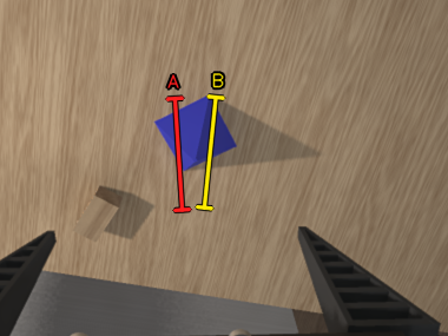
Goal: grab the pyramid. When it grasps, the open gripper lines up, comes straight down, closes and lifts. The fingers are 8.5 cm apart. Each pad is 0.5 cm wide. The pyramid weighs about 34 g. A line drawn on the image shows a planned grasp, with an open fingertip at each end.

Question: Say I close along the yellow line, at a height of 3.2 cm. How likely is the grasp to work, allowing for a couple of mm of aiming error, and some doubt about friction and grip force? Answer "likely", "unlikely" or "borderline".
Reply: unlikely
